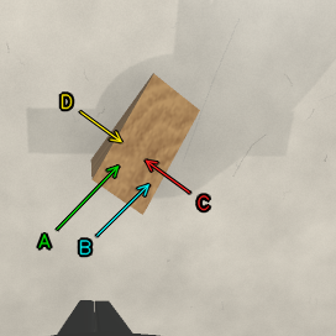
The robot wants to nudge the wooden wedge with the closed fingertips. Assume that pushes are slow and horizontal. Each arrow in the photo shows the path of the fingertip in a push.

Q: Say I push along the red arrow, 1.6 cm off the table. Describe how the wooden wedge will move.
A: It slides along with almost no turn.

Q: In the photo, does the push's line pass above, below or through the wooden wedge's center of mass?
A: Through it

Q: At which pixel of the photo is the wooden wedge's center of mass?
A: (137, 152)

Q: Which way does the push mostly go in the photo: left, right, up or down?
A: left
